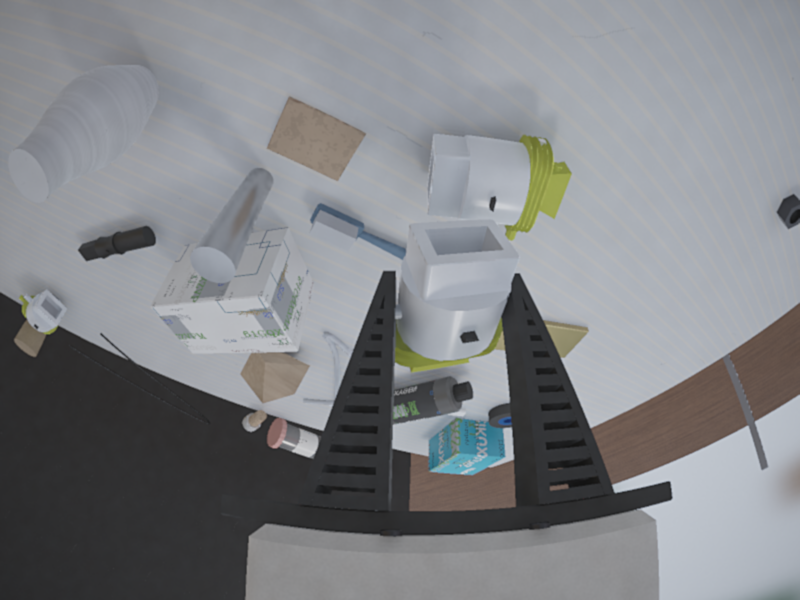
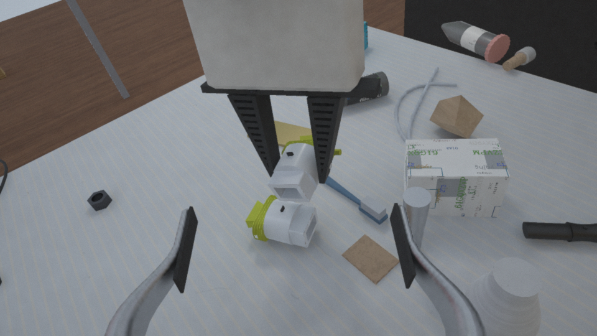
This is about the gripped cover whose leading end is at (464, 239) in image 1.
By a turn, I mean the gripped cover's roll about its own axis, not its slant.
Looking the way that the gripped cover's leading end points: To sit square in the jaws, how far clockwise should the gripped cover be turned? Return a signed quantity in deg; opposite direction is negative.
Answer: -15
